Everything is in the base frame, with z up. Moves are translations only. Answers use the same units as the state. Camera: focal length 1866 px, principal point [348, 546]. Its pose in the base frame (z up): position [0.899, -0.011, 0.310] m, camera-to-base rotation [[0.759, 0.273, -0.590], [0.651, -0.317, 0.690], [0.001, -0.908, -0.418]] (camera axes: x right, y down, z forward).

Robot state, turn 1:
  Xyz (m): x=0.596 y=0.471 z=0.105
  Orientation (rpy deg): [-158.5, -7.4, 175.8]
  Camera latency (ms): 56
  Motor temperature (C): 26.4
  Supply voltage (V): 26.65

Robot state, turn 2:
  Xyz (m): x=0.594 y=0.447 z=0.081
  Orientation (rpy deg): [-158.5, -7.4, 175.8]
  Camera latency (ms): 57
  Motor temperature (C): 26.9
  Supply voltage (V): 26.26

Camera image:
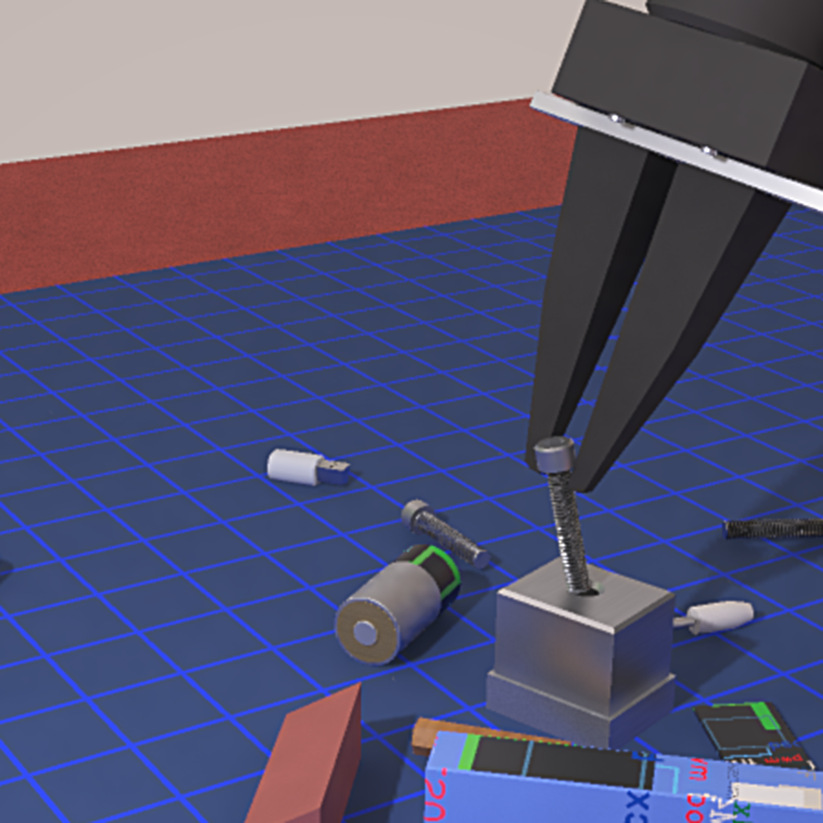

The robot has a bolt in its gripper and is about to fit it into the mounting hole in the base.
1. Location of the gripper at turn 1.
x=0.596 y=0.471 z=0.105
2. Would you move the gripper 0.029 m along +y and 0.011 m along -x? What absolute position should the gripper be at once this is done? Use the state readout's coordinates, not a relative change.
x=0.583 y=0.476 z=0.081
